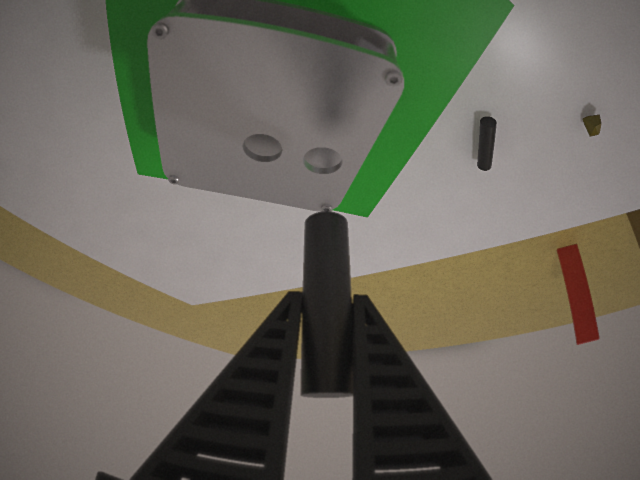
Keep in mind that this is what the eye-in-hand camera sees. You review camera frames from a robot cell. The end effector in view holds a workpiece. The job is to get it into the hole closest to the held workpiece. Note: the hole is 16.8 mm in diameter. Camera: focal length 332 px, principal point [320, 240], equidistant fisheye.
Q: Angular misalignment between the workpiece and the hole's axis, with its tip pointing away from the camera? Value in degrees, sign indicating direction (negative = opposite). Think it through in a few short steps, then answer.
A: If it were straight, the workpiece would be seen about 58° from end-on
It's seen about 55° from end-on
Its back end leans 58 - 55 = 3° toward the camera, so its tip points away from the camera
Answer: 3

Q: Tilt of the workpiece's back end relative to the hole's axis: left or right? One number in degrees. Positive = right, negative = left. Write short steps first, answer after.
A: Tip at [326, 224]
50 mm back along its center line: [327, 359]
If it were straight, that would be at [318, 360]
The difference has a component of 8.9 px right
At about 3.25 px/mm, that's 8.9 / 3.25 = 2.7 mm
Its back end leans asin(2.7 / 50) = 3° that way, so its tip points left
Answer: 3

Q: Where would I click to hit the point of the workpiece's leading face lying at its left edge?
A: [304, 224]

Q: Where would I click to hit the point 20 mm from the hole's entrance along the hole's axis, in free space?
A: [320, 198]

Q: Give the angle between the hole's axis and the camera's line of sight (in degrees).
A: 47°

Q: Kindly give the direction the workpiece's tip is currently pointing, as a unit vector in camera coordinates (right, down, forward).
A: [0.00, -0.84, 0.54]

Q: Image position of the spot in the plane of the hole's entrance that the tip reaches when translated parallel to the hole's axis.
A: [329, 163]

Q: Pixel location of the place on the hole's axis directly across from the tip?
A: [318, 222]
